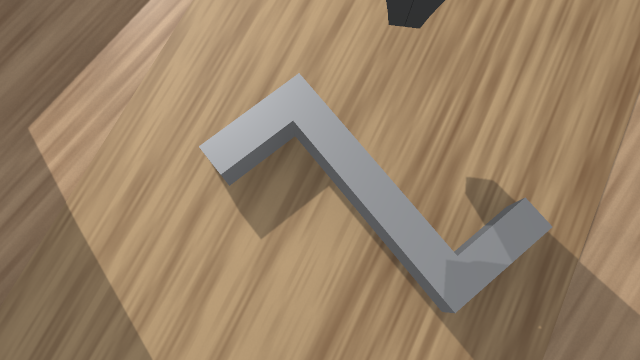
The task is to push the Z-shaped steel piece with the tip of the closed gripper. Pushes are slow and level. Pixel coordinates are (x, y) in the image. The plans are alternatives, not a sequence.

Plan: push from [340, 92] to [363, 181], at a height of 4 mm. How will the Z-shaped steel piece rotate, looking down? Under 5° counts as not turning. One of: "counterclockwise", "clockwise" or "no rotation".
counterclockwise

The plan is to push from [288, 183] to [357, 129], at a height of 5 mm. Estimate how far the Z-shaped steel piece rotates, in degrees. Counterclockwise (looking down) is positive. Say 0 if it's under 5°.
-24

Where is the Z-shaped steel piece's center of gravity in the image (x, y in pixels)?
[369, 191]

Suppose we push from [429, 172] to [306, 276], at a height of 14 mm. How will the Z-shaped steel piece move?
It slides, and turns clockwise by about 40° (seen from above).

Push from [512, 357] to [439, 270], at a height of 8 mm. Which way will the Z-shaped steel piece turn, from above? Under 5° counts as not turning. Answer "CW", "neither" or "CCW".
neither

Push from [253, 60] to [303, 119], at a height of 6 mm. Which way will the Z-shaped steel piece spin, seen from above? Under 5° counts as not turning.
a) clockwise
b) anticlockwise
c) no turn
c

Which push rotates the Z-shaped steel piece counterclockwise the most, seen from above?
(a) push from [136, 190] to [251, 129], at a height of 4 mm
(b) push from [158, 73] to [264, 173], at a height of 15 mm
(b)
